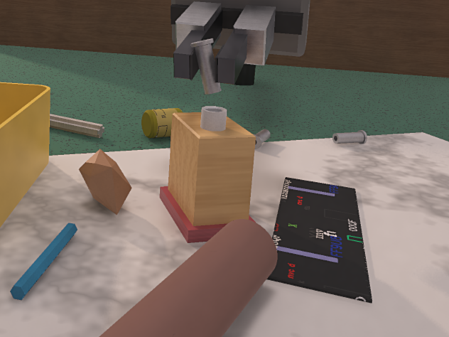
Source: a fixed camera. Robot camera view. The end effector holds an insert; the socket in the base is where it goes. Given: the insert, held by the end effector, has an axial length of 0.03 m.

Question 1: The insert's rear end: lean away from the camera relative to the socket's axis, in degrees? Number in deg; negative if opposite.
3

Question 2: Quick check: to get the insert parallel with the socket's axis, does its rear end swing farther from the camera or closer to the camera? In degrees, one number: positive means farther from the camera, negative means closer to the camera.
-3

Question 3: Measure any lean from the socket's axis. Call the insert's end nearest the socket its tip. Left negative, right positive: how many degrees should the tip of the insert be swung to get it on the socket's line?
-17°

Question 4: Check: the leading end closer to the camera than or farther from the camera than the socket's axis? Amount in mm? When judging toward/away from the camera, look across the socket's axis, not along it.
Can't tell exactly from this view: somewhere between 8.0 mm closer and 3.0 mm farther. A closer look or another angle would help.
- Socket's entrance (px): (214, 109)
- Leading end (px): (213, 92)
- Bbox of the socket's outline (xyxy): [205, 107, 223, 111]
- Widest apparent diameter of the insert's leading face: 17 px
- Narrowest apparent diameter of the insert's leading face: 3 px
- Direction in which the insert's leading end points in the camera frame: [0.22, 0.97, 0.07]
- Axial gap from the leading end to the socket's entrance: 10.0 mm
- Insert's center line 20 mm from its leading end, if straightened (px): (215, 57)
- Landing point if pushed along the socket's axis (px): (211, 109)
